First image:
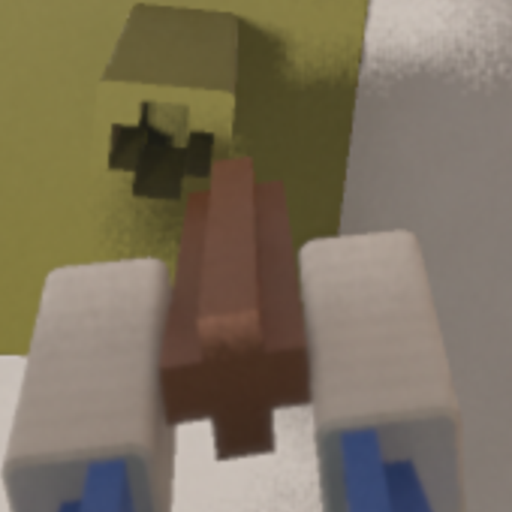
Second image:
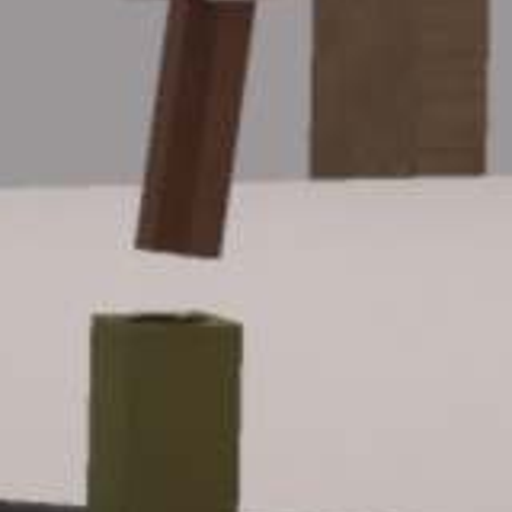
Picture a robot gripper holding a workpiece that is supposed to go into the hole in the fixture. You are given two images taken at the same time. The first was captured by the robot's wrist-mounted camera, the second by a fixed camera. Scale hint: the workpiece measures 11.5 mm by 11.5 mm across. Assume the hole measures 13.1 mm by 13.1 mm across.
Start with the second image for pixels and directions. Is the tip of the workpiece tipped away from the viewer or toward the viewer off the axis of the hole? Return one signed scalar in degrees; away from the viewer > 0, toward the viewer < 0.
-2.8
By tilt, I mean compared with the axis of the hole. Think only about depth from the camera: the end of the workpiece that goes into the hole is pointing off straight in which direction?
Toward the camera
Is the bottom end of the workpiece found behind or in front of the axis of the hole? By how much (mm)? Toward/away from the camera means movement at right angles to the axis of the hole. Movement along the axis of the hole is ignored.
in front, 10.6 mm
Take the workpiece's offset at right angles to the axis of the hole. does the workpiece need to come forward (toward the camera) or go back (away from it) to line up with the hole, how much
back, 10.6 mm
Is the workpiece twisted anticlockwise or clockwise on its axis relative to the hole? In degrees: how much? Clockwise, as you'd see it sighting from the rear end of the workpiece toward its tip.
anticlockwise, 13.1°
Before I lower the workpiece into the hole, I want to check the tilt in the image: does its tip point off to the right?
No
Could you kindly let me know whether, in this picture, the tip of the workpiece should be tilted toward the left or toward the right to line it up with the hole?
The tip should be tilted toward the right.
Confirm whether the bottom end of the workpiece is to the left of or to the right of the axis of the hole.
right
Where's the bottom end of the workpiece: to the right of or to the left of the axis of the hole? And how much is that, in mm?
right, 1.4 mm
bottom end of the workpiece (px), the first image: (238, 204)
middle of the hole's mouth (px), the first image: (160, 151)
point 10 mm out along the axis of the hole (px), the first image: (155, 178)
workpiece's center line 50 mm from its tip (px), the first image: (237, 360)
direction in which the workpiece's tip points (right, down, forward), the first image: [-0.10, -0.08, 0.99]
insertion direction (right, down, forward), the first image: [-0.09, -0.21, 0.97]
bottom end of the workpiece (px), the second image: (177, 254)
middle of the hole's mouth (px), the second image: (166, 319)
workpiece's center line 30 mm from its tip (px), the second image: (207, 40)
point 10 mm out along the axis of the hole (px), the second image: (167, 249)
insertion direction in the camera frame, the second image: [-0.02, 1.00, -0.02]
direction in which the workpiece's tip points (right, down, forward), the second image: [-0.13, 0.99, -0.07]
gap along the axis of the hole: 10.3 mm
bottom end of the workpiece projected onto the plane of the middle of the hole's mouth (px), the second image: (175, 328)
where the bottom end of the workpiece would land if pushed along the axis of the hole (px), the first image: (239, 175)
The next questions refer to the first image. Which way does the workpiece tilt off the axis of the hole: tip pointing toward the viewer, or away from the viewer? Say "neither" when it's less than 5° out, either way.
away
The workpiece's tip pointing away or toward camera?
away
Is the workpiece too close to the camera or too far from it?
Too far
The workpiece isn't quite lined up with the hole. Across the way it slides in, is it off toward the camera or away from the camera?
away
